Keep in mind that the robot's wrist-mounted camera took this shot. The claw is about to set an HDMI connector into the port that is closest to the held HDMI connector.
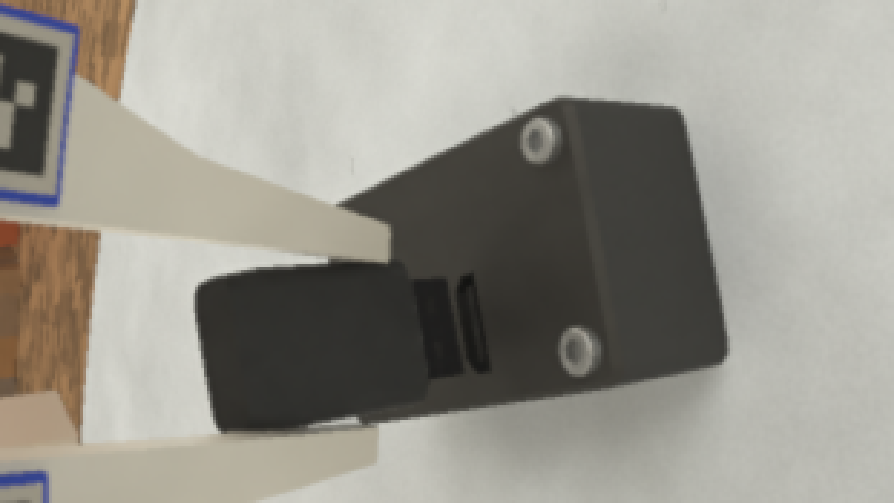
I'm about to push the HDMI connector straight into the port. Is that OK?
Not yet. Swing the HDMI connector's rear end 6° further from the camera, pivoting on its tip. Then guide it straight in.

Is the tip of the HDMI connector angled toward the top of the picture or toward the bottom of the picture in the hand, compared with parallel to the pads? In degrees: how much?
Up, 7°
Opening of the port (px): (471, 324)
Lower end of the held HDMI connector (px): (446, 327)
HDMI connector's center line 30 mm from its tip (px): (271, 349)
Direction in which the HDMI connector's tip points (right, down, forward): [0.66, -0.09, 0.75]
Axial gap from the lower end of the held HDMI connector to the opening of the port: 4.6 mm
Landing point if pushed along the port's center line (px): (470, 324)
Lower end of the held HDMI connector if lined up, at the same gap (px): (446, 327)
